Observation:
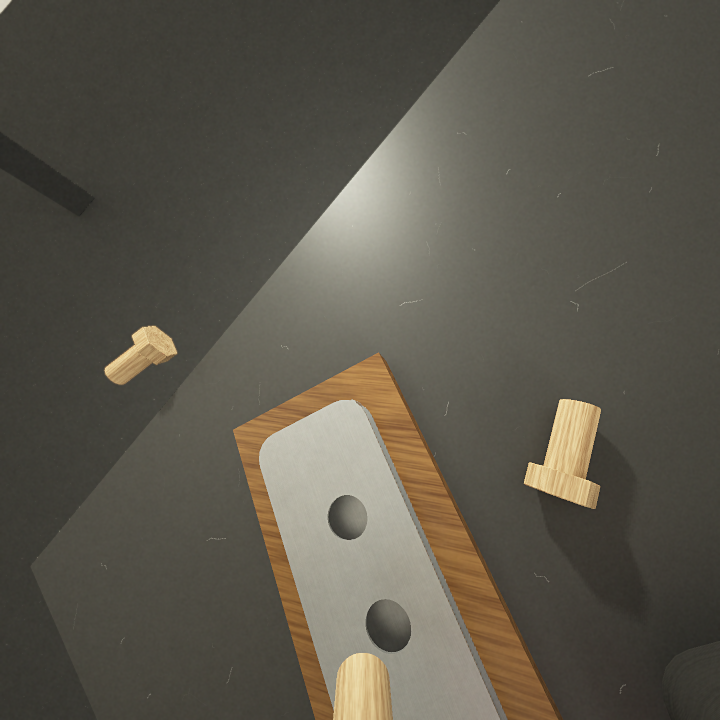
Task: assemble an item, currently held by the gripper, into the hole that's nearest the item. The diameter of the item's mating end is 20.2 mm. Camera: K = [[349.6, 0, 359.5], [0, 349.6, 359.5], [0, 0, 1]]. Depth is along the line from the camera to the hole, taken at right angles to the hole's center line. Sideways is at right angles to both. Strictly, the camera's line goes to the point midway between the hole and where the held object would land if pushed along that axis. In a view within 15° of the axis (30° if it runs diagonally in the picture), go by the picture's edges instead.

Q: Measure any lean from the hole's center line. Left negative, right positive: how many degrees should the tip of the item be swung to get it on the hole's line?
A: 21°
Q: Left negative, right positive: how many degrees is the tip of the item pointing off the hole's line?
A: -21°
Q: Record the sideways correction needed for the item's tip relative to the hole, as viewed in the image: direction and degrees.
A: Right, 21°
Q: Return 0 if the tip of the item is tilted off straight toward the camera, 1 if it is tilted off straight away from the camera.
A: 0
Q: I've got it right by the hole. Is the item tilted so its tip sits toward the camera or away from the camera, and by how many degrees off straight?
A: Tip toward the camera, 5°
